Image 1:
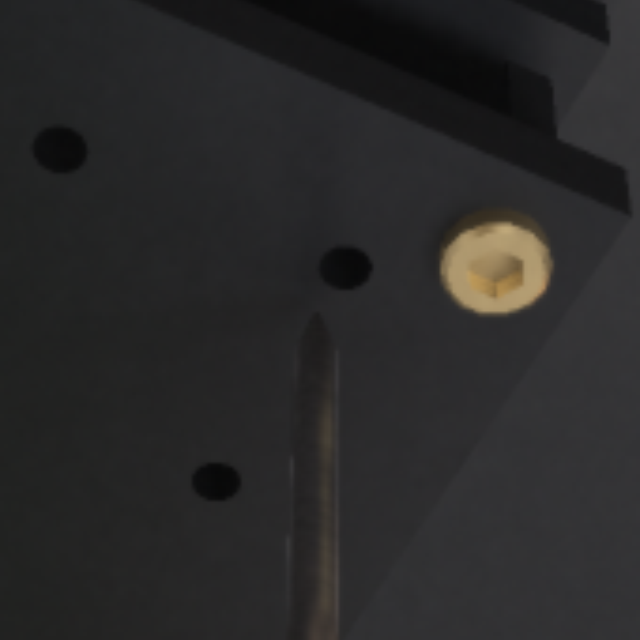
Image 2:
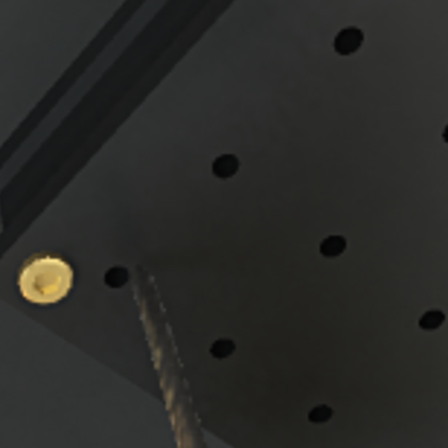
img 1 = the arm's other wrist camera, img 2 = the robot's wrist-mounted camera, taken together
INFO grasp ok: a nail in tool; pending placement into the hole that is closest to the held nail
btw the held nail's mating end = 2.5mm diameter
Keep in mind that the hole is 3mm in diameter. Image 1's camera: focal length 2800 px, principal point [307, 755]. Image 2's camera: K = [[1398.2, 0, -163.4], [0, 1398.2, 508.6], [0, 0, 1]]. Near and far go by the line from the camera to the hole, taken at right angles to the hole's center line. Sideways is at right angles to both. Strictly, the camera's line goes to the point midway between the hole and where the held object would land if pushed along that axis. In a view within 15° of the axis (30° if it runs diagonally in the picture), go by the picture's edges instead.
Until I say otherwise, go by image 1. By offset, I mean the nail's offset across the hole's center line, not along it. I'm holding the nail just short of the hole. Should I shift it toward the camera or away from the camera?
I should shift it toward the camera.
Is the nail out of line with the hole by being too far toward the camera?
No
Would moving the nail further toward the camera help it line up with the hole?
Yes
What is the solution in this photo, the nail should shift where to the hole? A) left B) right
B
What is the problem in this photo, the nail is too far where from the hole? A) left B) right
A
